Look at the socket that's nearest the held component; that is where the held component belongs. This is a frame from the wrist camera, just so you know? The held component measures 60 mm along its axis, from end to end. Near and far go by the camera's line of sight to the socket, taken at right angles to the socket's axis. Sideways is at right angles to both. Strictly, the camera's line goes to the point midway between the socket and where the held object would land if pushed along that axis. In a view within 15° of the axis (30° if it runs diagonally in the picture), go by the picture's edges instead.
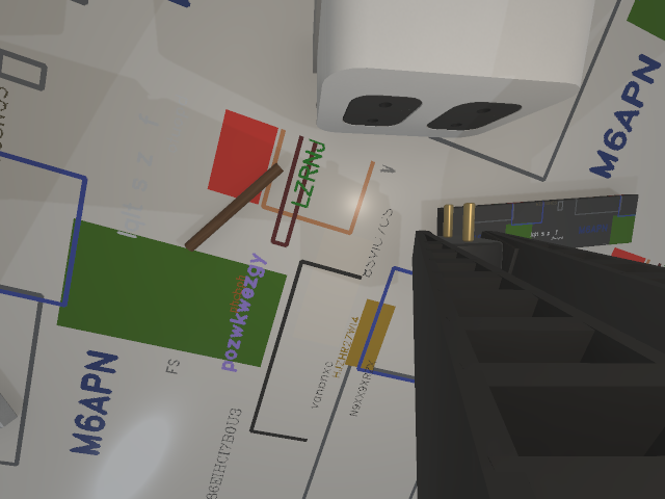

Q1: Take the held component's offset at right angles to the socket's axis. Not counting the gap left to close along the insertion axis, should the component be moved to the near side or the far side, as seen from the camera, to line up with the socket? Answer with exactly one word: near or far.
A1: far
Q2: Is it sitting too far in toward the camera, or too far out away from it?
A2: Too far in toward the camera
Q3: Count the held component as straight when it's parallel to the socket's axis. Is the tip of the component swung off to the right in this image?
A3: No.
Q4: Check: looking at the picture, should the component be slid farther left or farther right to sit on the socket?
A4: Farther right
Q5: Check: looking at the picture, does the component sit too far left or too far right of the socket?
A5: Too far left
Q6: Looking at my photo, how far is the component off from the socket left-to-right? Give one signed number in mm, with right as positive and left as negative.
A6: -0.7 mm
